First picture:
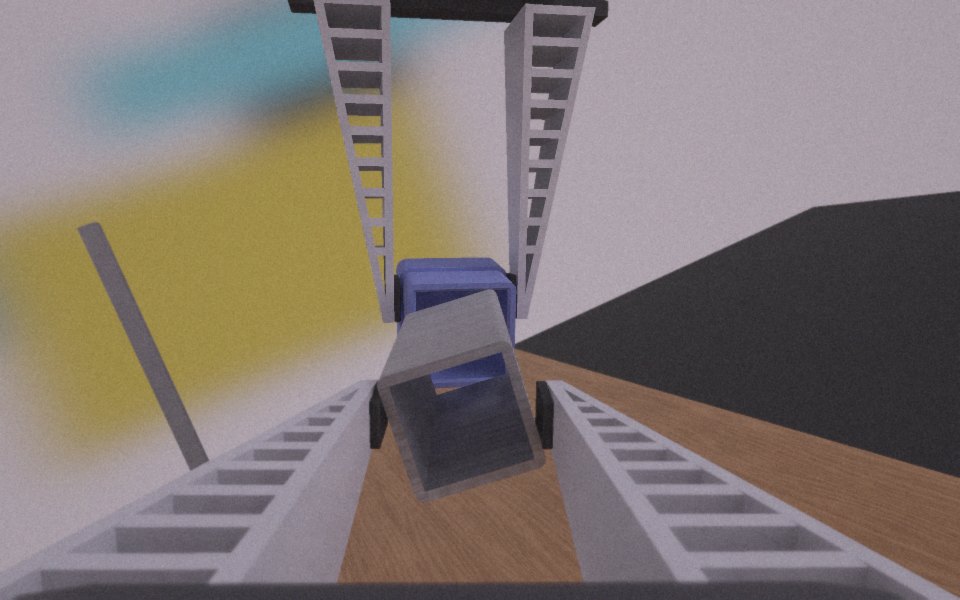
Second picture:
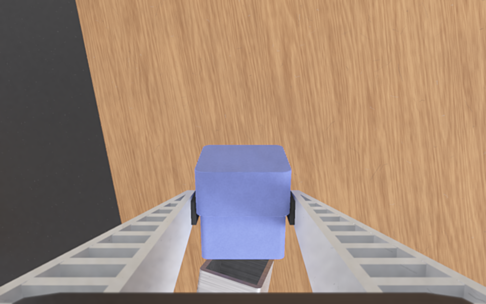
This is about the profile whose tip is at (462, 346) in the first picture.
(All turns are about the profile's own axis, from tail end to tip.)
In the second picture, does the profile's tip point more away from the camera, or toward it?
Toward
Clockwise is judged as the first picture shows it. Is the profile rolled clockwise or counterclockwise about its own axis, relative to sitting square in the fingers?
Counterclockwise
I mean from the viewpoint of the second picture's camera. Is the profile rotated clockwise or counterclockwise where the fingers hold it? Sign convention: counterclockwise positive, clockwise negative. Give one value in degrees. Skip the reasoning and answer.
-18
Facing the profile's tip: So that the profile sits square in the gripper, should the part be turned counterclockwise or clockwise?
Counterclockwise
